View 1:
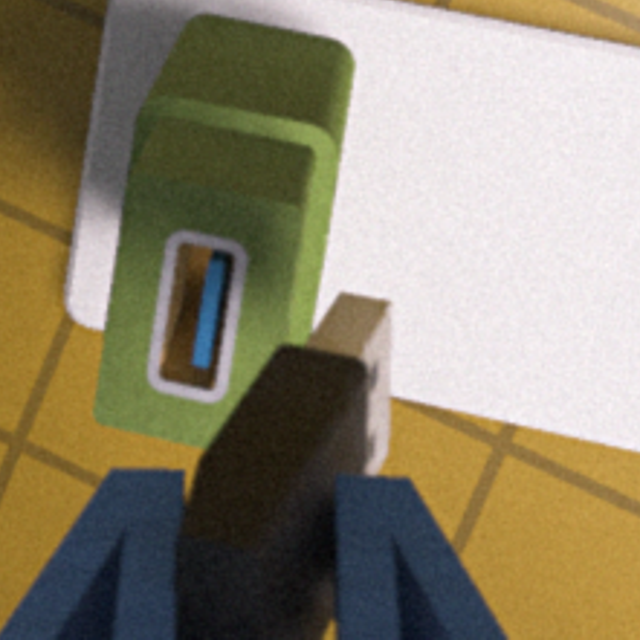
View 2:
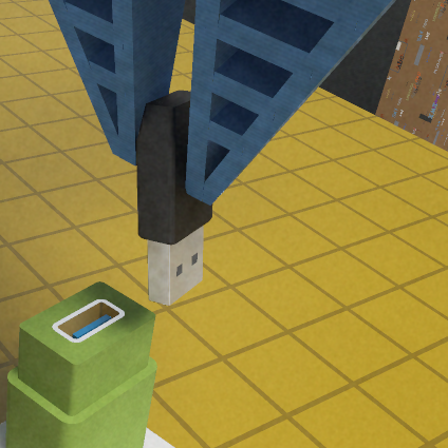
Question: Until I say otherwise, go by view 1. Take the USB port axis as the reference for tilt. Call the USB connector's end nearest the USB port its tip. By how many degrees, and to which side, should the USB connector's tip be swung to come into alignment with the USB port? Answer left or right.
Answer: 12 degrees, left

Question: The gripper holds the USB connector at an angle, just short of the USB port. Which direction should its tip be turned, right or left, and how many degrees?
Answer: Left, 12 degrees

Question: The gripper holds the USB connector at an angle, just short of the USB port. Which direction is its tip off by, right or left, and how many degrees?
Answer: Right, 12 degrees

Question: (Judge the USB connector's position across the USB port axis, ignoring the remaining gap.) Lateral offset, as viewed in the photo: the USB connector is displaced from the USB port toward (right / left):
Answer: Right

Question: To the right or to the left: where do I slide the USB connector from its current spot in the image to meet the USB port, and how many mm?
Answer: To the left, 14.5 mm

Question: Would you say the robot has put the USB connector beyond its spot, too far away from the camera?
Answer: No

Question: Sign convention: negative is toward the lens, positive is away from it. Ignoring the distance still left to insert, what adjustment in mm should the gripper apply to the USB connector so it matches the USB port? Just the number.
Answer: 6.5

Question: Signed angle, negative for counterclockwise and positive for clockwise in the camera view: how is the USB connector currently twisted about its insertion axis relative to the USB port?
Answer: -7°

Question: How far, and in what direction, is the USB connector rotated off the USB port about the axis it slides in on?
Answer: 7 degrees counterclockwise
